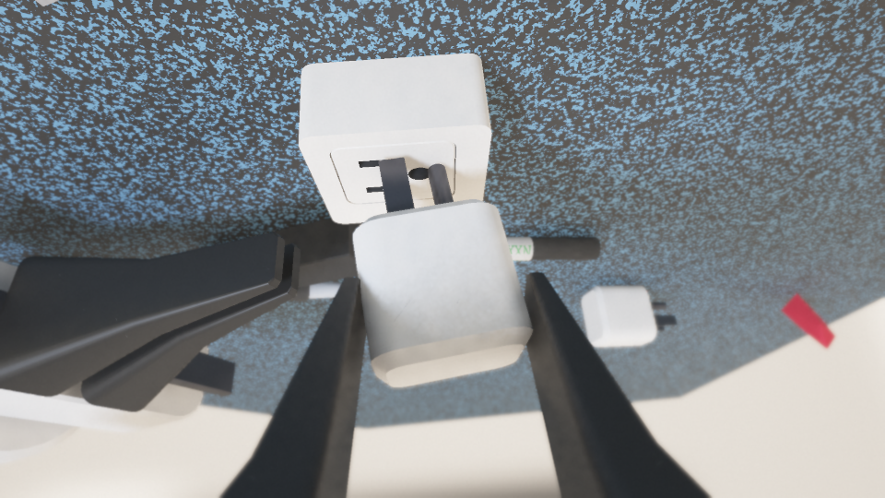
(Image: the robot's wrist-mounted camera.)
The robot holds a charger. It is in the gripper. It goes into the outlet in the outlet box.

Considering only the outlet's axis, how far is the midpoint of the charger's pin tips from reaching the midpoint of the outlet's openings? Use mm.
1.1 mm
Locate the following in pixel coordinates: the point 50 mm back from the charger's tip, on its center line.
(454, 364)
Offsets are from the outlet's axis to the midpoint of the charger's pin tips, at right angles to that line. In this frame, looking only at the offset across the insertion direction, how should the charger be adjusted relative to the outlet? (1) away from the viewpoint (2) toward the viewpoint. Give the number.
1
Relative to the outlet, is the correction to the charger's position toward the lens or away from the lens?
Away from the lens
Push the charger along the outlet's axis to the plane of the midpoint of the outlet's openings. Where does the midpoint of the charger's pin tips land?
(412, 168)
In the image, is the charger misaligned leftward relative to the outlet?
No
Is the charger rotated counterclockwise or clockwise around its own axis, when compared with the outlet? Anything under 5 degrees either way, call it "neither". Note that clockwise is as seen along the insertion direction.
neither
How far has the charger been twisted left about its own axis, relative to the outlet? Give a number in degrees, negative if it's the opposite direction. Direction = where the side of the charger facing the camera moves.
-2
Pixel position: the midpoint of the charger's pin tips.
(413, 171)
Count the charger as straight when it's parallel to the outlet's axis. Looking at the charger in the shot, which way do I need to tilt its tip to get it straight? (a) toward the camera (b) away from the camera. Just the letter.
a
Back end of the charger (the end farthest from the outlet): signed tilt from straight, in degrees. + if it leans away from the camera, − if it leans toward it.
-4°
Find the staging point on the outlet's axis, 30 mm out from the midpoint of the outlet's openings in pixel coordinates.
(402, 284)
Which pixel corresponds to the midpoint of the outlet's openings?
(397, 175)
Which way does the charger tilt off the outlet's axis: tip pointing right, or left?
Left
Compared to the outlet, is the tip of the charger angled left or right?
Left.
